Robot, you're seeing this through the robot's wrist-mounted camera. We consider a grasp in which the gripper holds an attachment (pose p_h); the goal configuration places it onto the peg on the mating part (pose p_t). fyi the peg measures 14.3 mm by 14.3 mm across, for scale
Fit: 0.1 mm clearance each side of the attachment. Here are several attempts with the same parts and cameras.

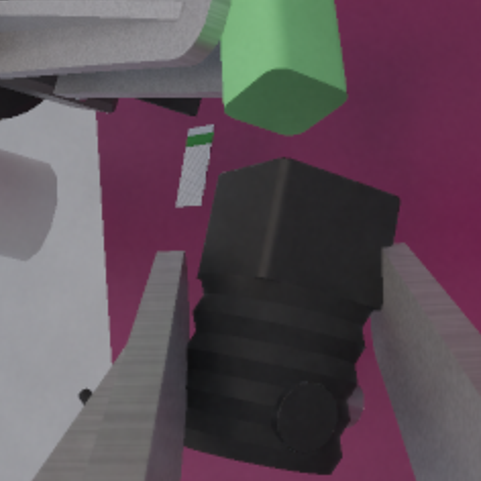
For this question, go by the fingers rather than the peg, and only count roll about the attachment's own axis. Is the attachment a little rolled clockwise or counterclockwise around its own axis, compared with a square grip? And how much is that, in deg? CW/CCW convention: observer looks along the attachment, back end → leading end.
Clockwise, 28°

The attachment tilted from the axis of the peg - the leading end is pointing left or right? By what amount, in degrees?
Right, 15°

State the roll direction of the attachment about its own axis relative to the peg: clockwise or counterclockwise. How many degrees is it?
Counterclockwise, 6°

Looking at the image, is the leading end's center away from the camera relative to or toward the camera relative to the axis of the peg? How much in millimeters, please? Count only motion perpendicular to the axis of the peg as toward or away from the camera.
Toward, 3 mm

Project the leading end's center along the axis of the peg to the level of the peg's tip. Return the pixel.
(299, 89)

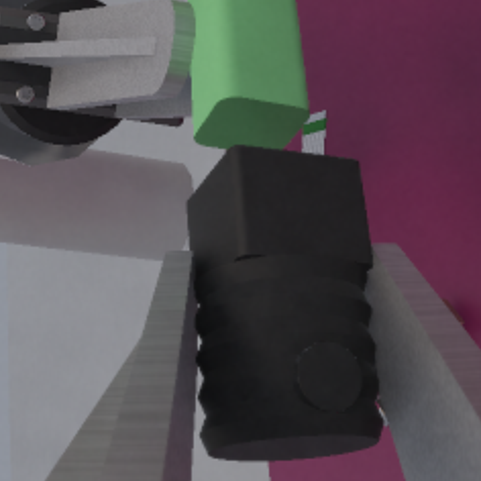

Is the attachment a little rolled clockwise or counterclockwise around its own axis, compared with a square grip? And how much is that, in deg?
Clockwise, 22°

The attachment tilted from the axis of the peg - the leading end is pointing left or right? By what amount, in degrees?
Left, 1°

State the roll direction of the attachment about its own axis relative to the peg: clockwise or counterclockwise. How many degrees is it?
0°

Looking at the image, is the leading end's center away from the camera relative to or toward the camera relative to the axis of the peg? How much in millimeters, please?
Toward, 4 mm

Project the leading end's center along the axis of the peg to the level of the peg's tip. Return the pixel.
(264, 110)

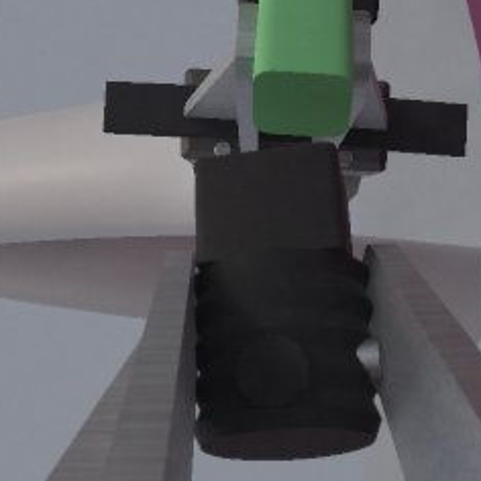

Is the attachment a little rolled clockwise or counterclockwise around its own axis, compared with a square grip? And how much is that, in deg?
Counterclockwise, 11°

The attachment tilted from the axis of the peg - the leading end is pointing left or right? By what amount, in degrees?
Left, 7°

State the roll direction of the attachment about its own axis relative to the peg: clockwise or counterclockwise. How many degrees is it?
Counterclockwise, 11°

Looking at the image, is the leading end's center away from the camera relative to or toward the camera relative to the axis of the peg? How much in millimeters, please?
0 mm

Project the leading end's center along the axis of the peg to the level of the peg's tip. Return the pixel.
(279, 104)
